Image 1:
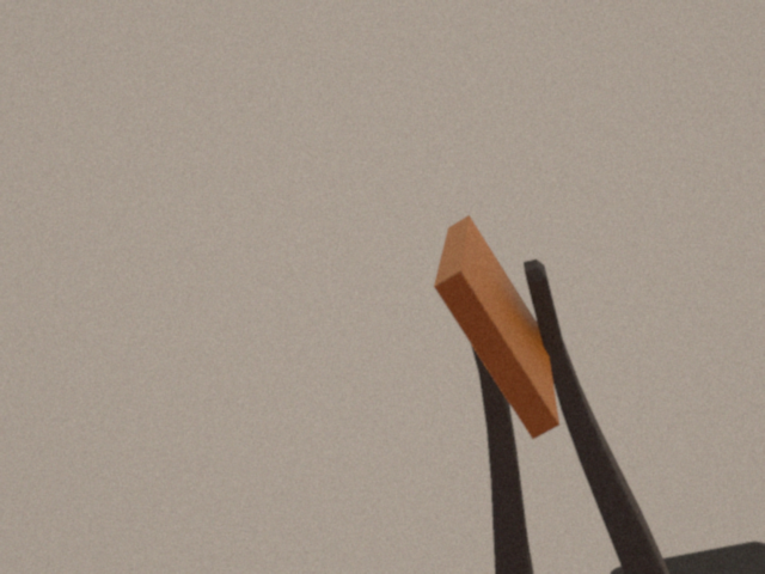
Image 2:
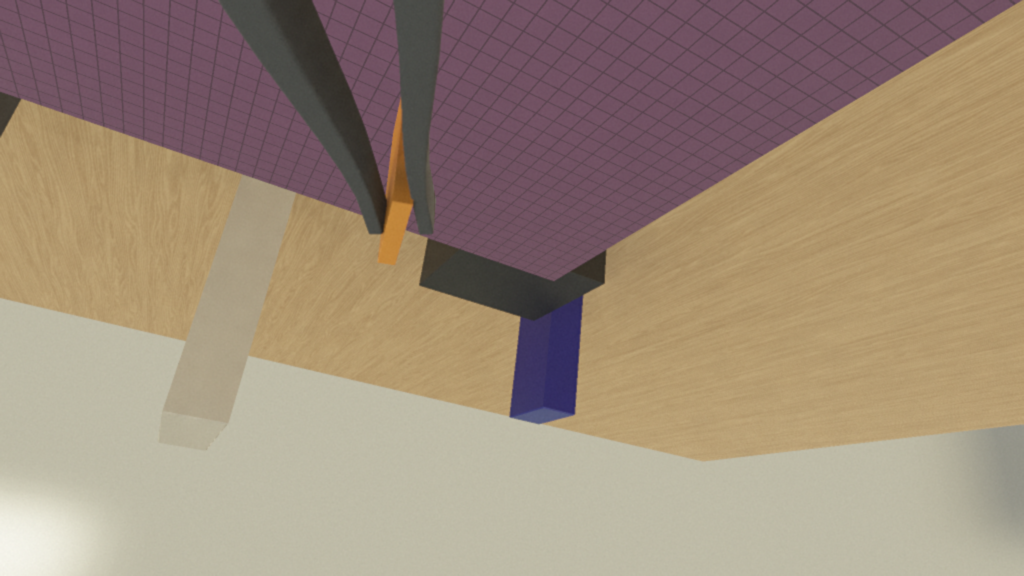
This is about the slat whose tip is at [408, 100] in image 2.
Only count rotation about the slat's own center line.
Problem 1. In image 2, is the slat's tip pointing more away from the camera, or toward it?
Away
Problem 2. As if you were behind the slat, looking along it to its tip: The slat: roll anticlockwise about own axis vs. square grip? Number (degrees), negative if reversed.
-17
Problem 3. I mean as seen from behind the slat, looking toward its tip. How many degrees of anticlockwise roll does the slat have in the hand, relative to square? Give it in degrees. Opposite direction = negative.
-17
